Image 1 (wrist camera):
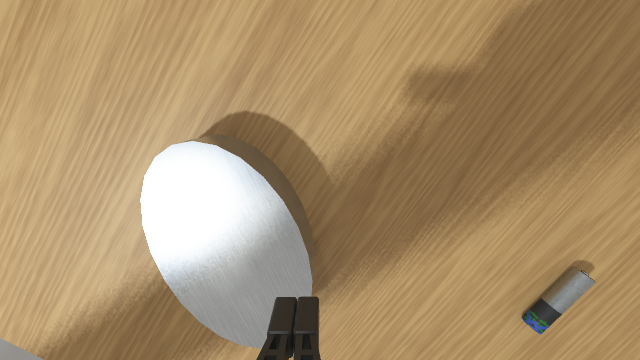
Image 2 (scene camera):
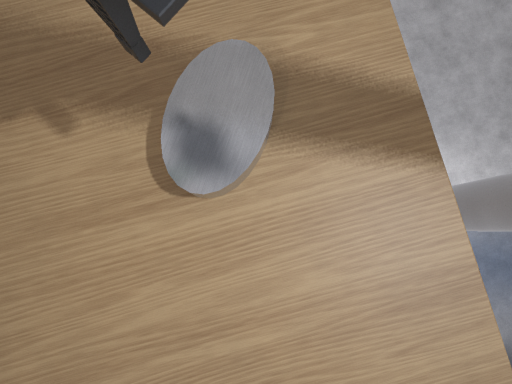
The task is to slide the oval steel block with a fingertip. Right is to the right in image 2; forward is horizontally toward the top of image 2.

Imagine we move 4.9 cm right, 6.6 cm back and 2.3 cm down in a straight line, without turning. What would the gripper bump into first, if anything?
Nothing
